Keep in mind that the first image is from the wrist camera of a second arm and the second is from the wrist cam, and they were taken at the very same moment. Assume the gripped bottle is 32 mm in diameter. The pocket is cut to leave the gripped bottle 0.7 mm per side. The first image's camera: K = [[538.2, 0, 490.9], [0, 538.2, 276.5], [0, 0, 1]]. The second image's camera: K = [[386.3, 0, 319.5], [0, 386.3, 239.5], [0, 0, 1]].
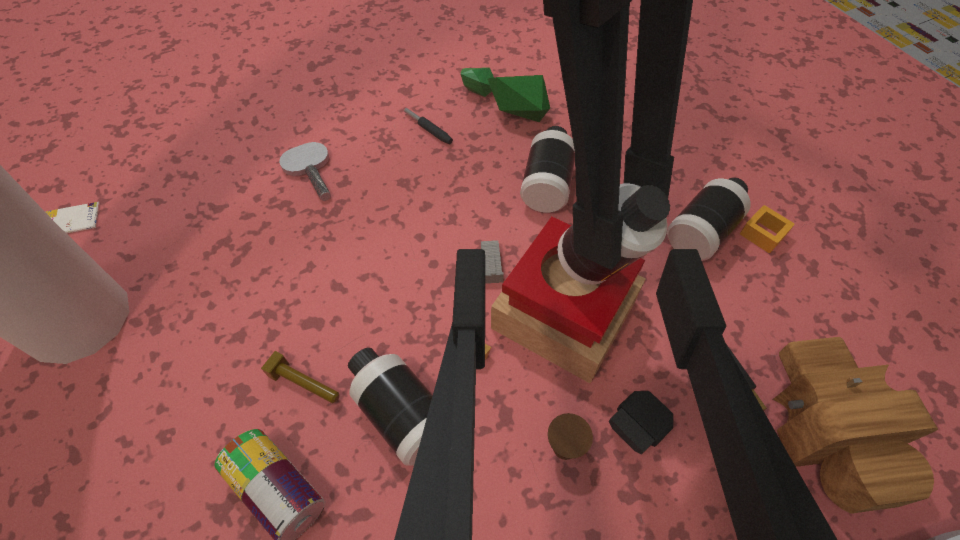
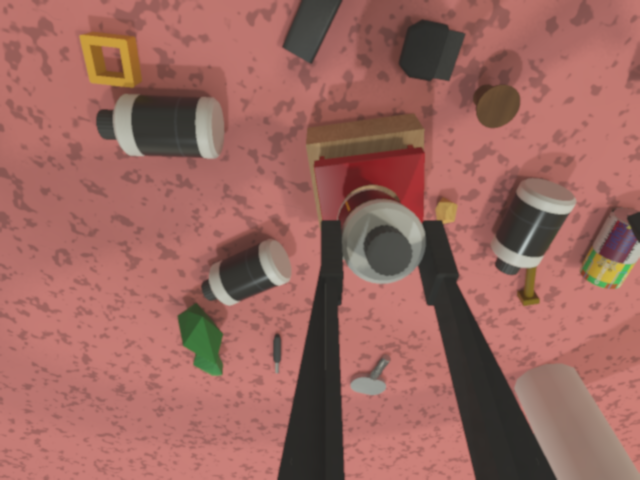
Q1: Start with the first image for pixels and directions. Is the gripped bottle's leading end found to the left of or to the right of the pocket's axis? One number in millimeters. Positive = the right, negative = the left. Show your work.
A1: Leading end at (585, 256), pocket at (572, 268)
Gap along the axis ≈ 12.6 mm
Pushed straight in, it lands at (581, 269)
Its miss has a component of 8.9 px to the right
Scale that way ≈ 1.91 px/mm
Offset = 8.9 / 1.91 = 4.7 mm
=> +4.7
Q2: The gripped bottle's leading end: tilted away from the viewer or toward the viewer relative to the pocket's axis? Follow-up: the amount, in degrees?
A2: away, 8 degrees
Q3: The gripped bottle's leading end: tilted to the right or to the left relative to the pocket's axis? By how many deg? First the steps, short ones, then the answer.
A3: Leading end at (585, 256)
50 mm back along its center line: (637, 214)
If it were straight, that would be at (603, 188)
The difference has a component of 39.9 px to the right
At about 2.38 px/mm, that's 39.9 / 2.38 = 16.8 mm
Its back end leans asin(16.8 / 50) = 20° that way, so its leading end points to the left
=> left, 20 degrees
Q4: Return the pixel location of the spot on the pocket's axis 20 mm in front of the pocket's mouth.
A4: (577, 246)
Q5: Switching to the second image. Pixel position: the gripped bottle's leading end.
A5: (368, 219)
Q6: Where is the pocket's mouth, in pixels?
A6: (370, 213)
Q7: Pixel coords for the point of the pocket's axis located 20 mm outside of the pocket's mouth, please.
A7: (375, 234)
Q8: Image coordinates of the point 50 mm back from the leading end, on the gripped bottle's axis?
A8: (384, 245)
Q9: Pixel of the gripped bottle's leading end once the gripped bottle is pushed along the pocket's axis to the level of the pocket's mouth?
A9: (366, 207)
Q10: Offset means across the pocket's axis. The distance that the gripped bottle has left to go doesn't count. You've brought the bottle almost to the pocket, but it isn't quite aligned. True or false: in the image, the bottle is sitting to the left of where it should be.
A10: True
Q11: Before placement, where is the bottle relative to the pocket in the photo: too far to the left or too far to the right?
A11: It's too far to the left.
